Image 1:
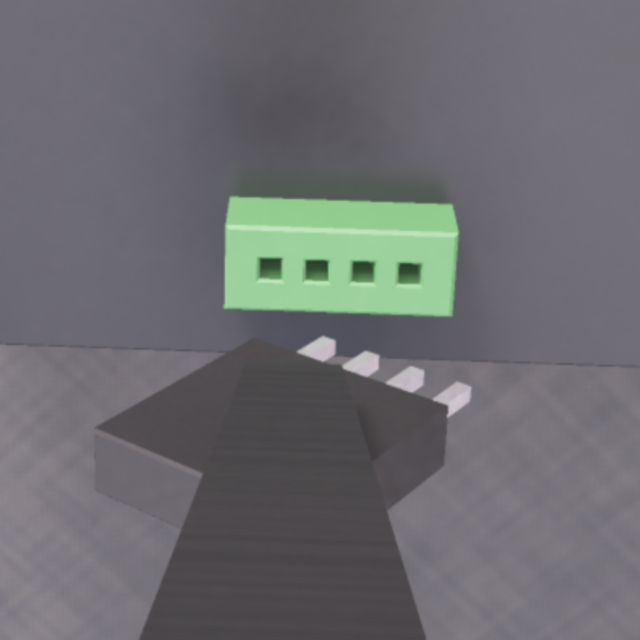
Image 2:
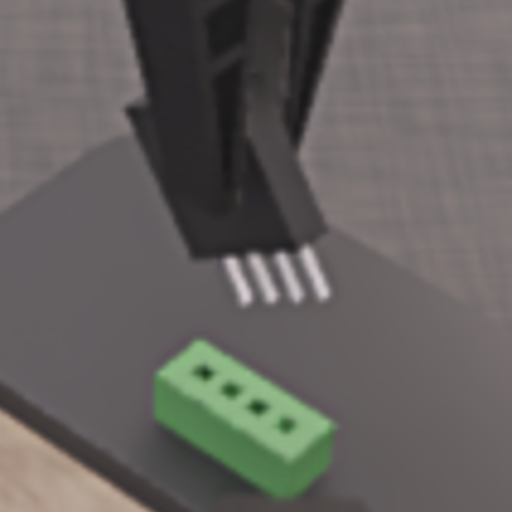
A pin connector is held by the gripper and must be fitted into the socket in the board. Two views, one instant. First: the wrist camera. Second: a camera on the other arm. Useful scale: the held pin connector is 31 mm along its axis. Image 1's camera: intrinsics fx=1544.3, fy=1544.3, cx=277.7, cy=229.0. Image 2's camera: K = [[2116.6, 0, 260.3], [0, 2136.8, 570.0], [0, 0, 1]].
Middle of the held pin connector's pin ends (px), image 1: (394, 367)
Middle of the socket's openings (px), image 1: (340, 272)
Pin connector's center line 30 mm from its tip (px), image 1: (196, 498)
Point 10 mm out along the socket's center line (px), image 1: (341, 310)
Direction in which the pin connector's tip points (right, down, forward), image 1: [0.59, -0.29, 0.75]
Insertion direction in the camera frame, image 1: [0.03, -0.37, 0.93]
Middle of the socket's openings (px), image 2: (244, 398)
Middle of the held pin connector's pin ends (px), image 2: (282, 299)
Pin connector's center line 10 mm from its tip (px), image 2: (253, 233)
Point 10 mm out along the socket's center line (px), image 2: (248, 347)
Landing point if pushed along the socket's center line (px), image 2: (270, 415)
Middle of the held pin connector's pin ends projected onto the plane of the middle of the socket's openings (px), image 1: (385, 274)
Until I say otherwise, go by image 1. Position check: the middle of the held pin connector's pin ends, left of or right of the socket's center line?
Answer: Right
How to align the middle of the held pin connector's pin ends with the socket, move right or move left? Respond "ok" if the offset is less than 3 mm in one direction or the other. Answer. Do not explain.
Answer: Left
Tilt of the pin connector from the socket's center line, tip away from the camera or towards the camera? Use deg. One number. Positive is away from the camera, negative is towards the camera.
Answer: 4
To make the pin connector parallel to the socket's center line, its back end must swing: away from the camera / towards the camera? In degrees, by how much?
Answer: Away, 4°
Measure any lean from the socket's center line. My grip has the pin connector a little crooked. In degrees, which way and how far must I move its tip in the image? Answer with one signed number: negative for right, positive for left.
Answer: 35°
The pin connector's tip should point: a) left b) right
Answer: a
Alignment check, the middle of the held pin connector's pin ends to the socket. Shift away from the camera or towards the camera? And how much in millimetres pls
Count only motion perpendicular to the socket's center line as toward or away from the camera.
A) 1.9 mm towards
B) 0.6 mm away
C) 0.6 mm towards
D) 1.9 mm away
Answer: C
